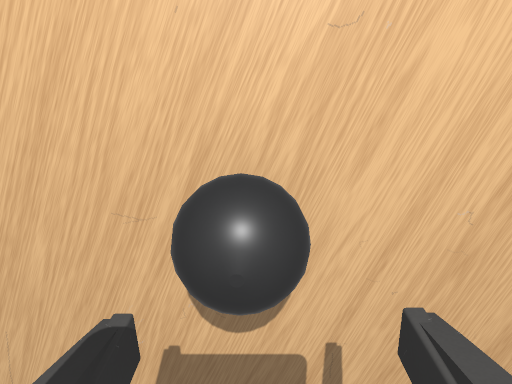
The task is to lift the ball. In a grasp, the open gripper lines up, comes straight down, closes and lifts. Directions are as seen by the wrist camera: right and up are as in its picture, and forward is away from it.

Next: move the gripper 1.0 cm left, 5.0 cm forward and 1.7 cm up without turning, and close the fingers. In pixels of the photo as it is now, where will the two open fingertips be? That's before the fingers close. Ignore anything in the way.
[153, 250] and [329, 246]

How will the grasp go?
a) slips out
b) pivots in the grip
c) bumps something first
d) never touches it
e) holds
e
